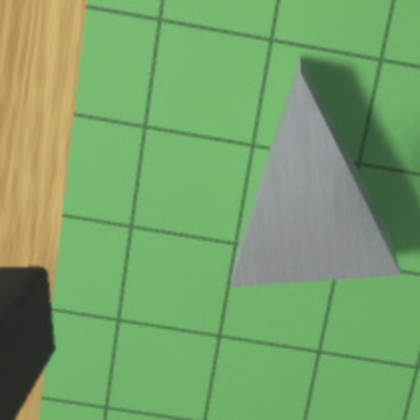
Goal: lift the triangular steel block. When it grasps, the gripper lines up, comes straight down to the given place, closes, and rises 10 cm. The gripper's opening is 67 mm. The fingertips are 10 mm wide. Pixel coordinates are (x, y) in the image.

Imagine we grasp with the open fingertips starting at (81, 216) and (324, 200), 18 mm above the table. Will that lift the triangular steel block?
No
